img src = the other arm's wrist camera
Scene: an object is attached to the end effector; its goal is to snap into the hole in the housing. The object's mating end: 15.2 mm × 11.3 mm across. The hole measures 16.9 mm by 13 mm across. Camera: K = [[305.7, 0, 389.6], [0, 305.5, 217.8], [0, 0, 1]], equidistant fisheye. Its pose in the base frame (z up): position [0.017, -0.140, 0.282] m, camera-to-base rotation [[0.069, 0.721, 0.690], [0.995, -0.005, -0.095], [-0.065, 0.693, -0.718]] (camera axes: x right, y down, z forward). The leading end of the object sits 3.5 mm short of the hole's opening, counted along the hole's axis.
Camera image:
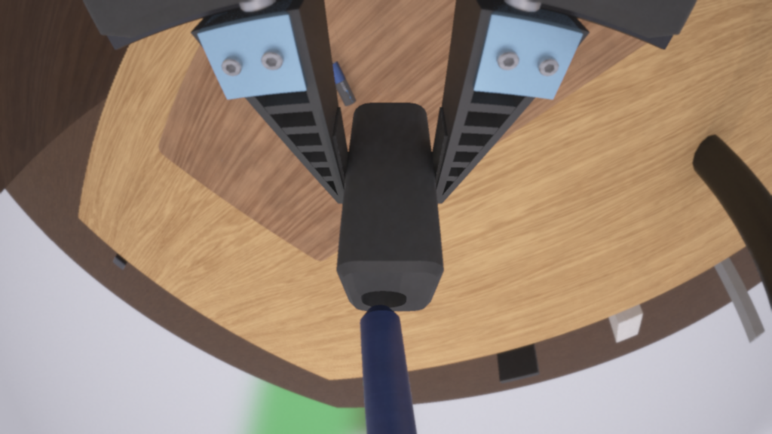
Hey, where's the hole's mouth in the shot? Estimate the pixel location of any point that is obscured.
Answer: [383, 300]
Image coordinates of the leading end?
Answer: [379, 313]
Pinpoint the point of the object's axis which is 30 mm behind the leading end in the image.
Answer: [389, 413]
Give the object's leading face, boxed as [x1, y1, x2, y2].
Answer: [367, 304, 390, 322]
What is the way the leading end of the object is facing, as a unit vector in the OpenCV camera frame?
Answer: [-0.10, -0.61, 0.78]
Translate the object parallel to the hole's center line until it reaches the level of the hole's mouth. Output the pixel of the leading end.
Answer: [379, 302]
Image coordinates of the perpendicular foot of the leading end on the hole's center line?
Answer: [383, 311]
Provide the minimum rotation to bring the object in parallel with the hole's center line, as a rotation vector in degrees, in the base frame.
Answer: [7, 19, -3]
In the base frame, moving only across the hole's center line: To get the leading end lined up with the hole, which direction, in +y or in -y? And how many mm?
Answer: +y, 1.6 mm
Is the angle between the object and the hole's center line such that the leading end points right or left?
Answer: left
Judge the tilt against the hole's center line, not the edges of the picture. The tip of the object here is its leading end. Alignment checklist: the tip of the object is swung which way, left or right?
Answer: left
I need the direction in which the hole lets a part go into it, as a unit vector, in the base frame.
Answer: [-0.24, -0.05, -0.97]
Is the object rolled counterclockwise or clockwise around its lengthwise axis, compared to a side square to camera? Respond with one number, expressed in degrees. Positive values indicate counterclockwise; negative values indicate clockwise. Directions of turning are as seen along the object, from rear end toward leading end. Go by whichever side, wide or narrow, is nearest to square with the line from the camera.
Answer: 0
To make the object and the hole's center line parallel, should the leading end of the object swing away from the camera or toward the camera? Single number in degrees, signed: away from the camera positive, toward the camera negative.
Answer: -20
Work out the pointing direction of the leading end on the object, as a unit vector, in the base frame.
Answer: [0.09, -0.17, -0.98]
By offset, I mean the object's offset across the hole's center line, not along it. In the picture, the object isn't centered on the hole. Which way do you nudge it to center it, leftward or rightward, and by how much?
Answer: Rightward, 1.3 mm
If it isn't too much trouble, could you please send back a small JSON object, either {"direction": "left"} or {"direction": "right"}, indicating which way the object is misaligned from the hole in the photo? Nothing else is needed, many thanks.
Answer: {"direction": "left"}
